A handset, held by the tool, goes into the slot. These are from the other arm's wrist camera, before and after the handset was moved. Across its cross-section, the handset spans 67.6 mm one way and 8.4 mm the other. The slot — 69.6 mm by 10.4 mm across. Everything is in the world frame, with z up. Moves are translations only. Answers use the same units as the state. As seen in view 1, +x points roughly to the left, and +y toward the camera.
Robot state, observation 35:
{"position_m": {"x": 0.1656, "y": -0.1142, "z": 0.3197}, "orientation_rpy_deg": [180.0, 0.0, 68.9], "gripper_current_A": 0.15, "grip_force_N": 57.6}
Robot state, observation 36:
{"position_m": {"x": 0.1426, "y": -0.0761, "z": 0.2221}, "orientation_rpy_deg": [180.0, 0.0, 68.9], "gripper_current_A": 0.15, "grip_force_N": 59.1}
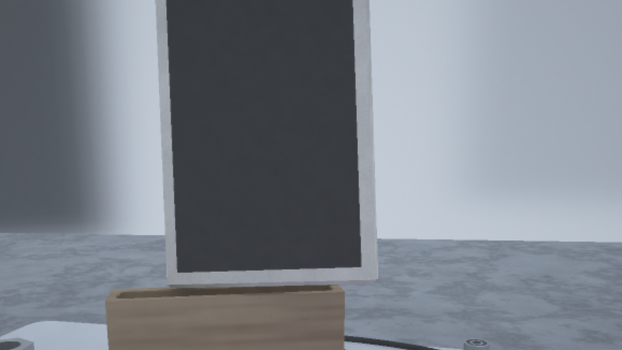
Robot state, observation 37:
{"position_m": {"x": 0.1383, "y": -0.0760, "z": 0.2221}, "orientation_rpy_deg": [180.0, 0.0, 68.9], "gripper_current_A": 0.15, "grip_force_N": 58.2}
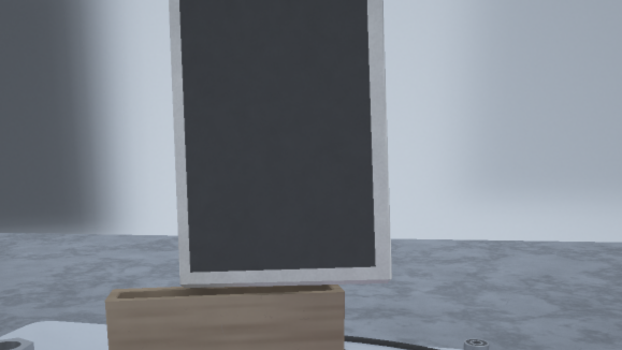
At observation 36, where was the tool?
{"x": 0.1426, "y": -0.0761, "z": 0.2221}
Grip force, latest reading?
58.2 N
